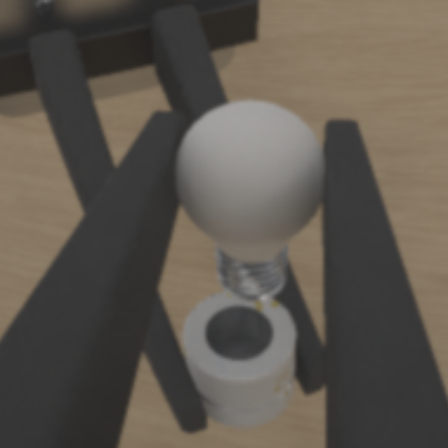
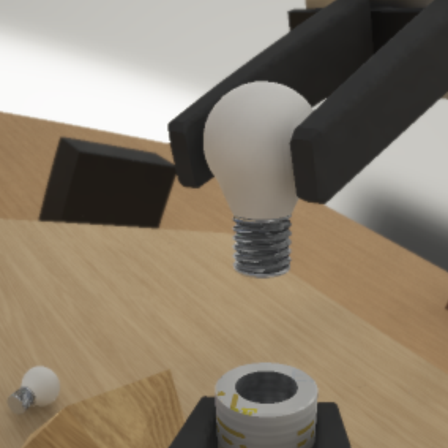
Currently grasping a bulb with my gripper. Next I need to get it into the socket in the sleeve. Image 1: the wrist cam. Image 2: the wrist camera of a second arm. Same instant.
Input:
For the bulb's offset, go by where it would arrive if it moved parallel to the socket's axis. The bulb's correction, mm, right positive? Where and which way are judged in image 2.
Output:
1 mm
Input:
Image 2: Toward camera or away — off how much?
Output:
5 mm away from the camera.
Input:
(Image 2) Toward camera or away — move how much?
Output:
5 mm toward the camera.
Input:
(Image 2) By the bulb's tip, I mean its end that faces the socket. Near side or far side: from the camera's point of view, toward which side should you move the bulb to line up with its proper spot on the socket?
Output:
Near side
